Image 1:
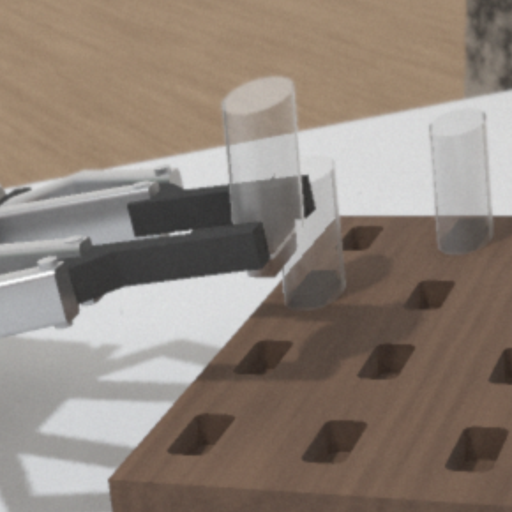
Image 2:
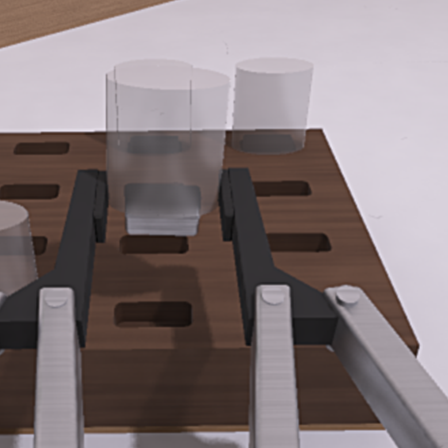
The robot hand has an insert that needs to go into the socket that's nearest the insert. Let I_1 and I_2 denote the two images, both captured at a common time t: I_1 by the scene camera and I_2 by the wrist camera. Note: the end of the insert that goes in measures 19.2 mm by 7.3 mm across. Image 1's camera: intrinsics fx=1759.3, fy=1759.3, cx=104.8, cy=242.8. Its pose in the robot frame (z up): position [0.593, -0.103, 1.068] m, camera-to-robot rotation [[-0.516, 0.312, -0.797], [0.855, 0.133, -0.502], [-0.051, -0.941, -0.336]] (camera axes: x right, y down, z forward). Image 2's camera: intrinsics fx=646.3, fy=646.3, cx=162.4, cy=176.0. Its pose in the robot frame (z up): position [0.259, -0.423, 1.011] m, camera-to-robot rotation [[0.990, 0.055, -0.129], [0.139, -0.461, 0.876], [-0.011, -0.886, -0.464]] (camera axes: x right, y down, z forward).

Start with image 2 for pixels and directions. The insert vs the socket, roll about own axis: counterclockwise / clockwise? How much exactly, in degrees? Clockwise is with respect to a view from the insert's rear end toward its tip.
0°

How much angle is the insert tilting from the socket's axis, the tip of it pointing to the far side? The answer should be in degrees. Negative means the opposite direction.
-2

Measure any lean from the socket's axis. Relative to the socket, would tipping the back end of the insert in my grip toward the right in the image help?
No

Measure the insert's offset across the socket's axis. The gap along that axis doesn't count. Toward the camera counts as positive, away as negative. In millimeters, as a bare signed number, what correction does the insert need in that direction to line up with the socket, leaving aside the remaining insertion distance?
5.8

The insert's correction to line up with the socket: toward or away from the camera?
Toward

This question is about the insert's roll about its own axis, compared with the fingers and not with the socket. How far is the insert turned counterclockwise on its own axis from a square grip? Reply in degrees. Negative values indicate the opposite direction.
0
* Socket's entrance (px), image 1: x=263, y=357
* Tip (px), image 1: x=272, y=263
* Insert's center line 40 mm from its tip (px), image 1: x=258, y=103
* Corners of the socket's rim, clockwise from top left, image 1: x=258, y=339, x=296, y=340, x=269, y=375, x=230, y=373
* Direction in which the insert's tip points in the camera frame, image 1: [0.11, 0.93, 0.36]
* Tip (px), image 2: x=161, y=227
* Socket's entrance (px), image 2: x=153, y=314
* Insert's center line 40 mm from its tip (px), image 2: x=167, y=85
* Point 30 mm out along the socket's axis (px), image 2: x=151, y=227
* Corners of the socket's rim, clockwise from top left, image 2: x=114, y=302, x=191, y=301, x=193, y=326, x=112, y=327
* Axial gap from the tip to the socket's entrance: 25.7 mm
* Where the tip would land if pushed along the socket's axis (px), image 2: x=162, y=299
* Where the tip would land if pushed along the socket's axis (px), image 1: x=283, y=362
